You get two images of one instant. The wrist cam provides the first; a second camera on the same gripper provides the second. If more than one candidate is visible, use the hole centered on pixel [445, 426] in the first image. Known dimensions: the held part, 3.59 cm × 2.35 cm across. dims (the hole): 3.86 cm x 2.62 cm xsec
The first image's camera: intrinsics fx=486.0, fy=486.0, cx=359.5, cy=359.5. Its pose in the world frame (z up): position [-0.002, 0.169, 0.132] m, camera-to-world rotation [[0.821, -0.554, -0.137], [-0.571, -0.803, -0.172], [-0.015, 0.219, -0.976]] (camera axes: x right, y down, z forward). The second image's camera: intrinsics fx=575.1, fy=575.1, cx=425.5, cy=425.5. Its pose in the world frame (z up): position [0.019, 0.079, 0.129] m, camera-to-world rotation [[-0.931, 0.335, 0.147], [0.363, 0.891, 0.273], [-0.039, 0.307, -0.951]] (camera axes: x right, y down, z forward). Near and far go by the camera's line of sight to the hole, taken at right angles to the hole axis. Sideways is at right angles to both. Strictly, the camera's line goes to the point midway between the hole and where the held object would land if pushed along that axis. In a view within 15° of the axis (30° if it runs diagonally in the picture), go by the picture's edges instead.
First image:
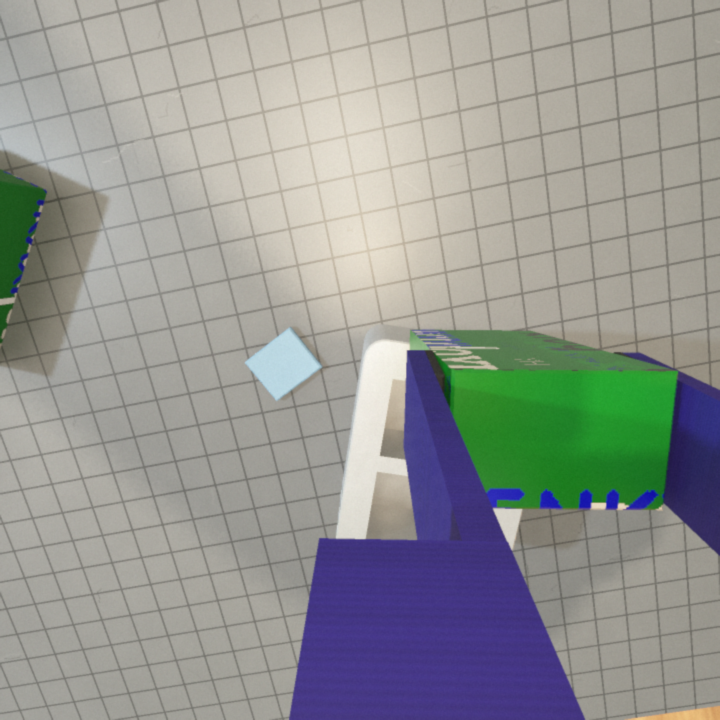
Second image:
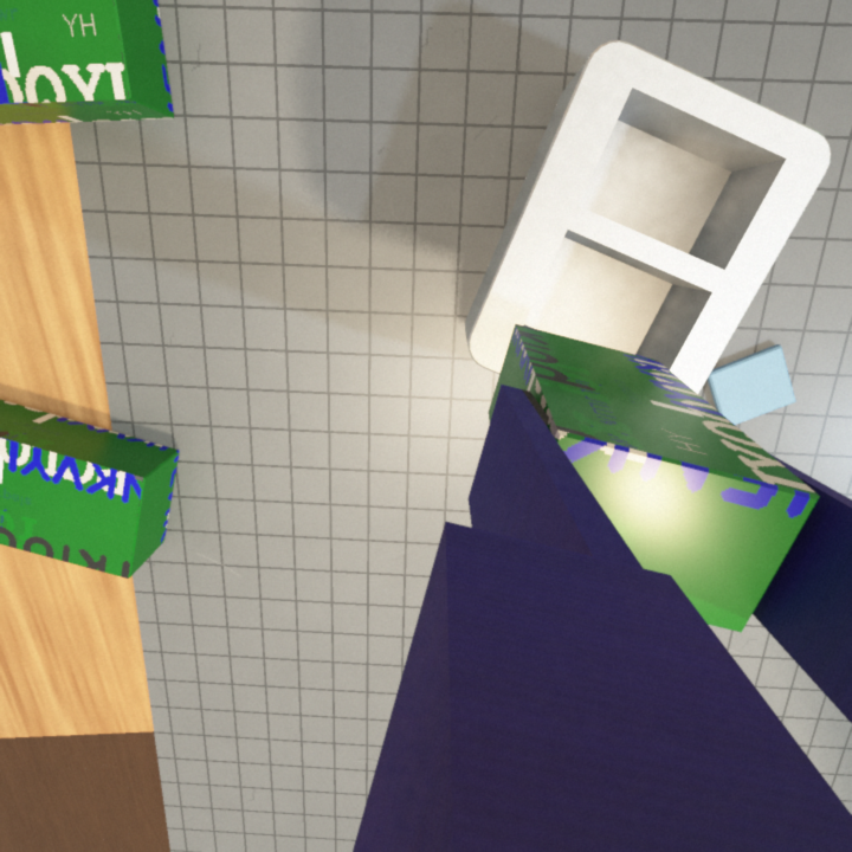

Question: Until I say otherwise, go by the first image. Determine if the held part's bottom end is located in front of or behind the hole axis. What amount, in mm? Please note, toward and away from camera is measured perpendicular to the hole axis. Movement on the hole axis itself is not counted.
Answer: 13.9 mm in front

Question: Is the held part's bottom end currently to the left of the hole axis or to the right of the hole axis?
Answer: right

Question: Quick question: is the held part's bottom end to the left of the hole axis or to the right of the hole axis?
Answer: right

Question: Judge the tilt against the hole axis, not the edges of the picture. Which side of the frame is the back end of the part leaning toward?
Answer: Right

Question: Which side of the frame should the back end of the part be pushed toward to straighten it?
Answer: Left

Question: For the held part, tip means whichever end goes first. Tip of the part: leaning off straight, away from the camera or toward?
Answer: Away

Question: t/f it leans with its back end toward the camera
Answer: true

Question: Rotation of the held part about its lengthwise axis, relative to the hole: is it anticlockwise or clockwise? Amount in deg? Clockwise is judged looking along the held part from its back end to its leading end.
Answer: 8.1 deg anticlockwise

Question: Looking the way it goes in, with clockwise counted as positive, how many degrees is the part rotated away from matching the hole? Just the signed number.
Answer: -8.1
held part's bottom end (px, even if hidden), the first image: (468, 368)
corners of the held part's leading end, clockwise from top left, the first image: (411, 330), (527, 331), (523, 405), (409, 404)
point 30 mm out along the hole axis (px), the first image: (464, 468)
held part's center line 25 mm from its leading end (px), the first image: (489, 385)
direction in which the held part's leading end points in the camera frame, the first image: [0.01, -0.15, 0.99]
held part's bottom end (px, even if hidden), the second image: (570, 386)
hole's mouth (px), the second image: (615, 312)
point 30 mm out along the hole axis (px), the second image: (657, 330)
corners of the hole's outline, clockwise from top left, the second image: (567, 228), (712, 292), (659, 389), (520, 331)
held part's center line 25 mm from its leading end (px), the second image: (590, 422)
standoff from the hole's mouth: 2.7 mm
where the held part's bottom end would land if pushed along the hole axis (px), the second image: (568, 383)
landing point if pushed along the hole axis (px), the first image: (466, 366)

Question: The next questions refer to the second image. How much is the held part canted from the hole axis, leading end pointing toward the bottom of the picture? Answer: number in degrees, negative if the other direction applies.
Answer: -3.6

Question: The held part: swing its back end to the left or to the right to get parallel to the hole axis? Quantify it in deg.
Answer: 1.4 deg right

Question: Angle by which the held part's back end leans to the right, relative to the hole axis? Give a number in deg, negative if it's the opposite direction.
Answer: -1.4
